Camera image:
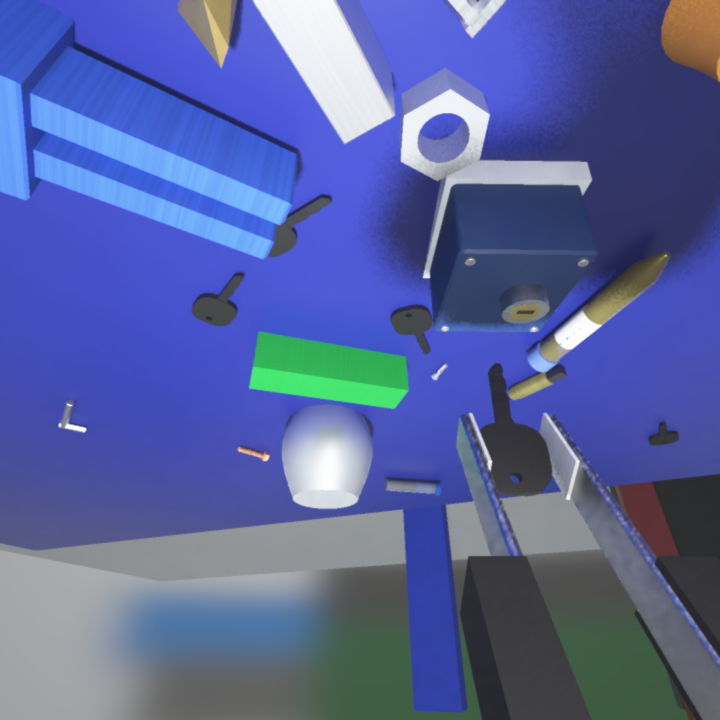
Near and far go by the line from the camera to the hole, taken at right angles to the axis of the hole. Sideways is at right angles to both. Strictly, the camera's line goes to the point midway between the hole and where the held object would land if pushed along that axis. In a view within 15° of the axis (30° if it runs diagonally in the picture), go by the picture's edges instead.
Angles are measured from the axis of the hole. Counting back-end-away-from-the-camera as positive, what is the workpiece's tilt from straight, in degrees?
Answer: -10 degrees

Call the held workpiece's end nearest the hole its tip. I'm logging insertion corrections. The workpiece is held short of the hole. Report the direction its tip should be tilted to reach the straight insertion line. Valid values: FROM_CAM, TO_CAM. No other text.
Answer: TO_CAM

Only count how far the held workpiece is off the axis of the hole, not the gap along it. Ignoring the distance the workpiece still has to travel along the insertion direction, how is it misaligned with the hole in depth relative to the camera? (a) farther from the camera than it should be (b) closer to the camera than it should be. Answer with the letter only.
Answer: b

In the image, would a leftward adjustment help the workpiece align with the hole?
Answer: No

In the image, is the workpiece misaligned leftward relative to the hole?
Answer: Yes
